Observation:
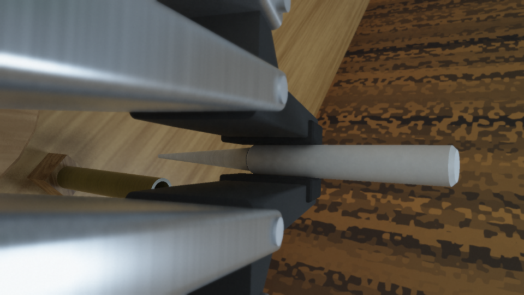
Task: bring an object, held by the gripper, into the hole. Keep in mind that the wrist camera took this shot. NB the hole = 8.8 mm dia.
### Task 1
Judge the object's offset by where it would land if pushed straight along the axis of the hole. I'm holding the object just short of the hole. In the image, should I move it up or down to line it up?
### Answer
down

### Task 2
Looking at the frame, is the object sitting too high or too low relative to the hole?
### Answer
Too high

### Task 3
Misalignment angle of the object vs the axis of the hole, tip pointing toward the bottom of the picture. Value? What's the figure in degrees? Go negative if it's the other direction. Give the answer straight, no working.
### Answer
1

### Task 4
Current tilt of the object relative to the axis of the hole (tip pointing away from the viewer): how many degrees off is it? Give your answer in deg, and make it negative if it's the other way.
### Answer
6

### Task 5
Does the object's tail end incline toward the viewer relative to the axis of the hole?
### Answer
Yes

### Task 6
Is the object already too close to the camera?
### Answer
Yes

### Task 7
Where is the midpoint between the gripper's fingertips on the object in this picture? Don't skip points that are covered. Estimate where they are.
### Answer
[279, 160]

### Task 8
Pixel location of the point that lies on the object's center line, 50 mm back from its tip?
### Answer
[260, 159]

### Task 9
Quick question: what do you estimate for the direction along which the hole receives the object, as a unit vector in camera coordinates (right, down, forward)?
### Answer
[-0.85, -0.05, 0.52]

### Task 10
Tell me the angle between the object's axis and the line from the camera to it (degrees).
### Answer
37 degrees

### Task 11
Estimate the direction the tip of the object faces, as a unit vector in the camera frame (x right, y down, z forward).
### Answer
[-0.80, -0.01, 0.60]

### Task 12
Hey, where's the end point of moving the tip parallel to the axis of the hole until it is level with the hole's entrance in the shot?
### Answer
[156, 155]

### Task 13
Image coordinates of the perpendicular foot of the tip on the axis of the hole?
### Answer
[164, 192]
